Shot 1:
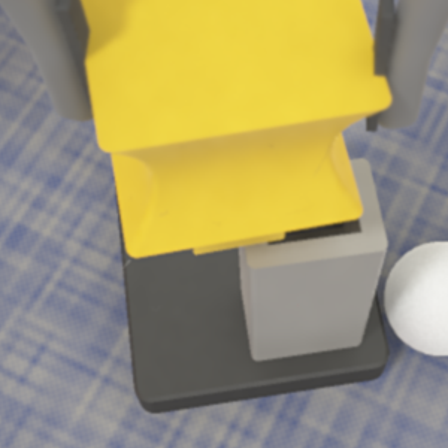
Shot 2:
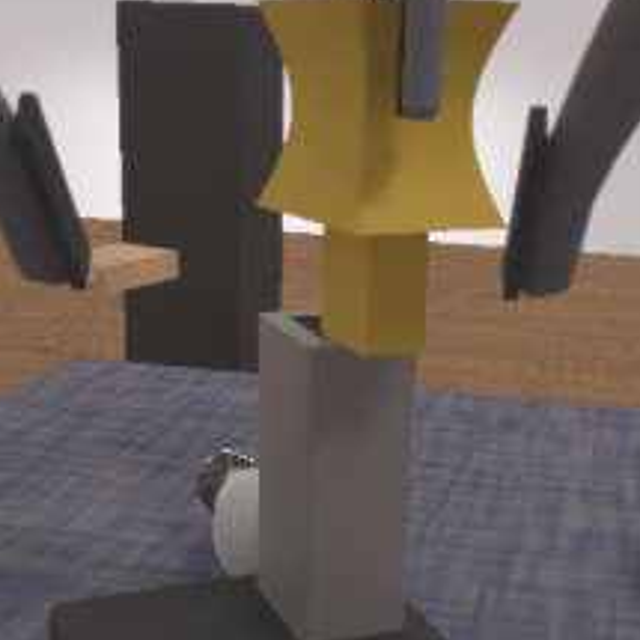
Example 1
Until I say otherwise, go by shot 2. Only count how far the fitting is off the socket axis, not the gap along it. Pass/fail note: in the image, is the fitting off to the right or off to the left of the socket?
Off to the right
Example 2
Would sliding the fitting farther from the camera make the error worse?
No
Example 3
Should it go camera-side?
No.
